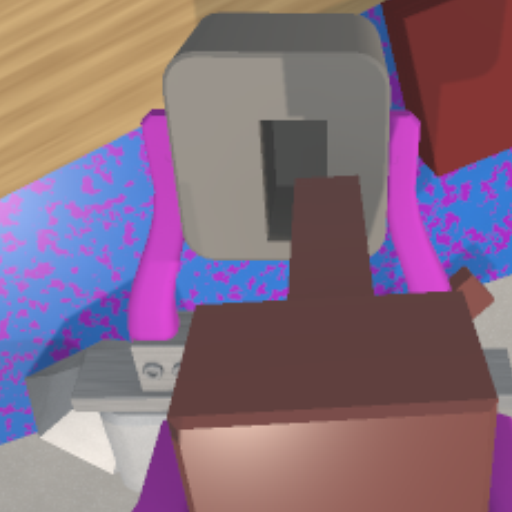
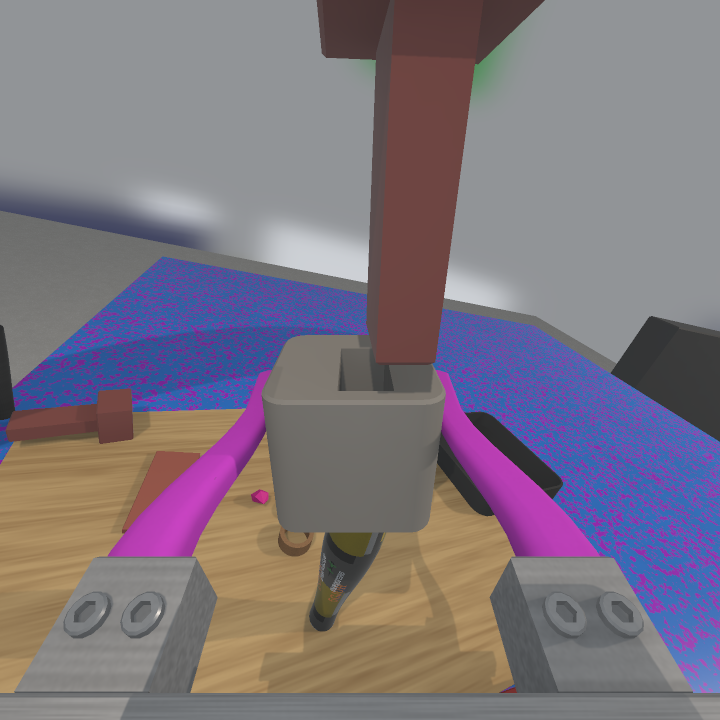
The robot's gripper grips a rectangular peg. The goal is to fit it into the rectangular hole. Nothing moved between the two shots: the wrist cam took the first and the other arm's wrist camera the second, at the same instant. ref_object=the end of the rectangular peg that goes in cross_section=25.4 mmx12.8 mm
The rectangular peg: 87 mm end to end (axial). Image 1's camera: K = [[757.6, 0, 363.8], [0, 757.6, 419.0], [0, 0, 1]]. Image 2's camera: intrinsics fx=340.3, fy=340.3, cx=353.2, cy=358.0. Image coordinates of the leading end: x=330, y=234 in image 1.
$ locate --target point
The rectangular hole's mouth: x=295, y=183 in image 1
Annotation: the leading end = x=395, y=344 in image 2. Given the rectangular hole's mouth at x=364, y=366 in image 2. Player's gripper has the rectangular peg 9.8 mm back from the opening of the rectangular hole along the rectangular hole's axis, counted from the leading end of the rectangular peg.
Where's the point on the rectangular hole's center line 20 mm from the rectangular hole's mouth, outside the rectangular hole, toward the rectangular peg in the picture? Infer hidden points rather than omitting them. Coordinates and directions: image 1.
x=291, y=220
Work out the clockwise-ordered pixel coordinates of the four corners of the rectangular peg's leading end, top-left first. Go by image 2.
x=370, y=328, x=408, y=328, x=428, y=364, x=379, y=364
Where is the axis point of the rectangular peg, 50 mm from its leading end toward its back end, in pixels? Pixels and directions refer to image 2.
x=415, y=95
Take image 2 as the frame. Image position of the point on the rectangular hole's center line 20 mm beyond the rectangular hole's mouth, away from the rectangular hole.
x=365, y=296
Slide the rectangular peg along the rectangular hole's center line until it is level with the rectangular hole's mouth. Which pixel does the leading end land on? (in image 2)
x=393, y=379
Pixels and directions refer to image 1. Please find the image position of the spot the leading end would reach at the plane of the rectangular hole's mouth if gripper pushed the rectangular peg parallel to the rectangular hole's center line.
x=330, y=216
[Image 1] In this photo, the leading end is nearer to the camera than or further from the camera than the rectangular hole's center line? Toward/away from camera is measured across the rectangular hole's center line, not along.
further
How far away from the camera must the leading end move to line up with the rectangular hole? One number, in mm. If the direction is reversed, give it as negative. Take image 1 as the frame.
-6.6
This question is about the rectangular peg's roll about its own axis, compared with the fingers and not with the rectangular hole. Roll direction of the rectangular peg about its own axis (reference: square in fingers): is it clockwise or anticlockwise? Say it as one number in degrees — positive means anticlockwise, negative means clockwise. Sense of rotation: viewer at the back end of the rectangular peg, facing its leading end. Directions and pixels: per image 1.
3
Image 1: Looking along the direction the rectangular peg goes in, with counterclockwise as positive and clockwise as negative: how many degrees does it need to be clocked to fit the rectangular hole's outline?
-3°
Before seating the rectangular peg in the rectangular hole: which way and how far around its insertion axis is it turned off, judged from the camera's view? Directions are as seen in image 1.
counterclockwise 3°
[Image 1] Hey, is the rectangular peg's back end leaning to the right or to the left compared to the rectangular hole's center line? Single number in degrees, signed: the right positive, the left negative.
1
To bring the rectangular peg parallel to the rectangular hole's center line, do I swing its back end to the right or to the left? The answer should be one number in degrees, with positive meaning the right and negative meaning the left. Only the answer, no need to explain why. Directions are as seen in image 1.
-1
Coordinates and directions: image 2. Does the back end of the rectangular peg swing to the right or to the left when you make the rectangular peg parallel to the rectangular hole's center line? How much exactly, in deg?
left, 1°
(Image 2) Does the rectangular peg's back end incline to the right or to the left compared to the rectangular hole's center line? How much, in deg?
right, 1°
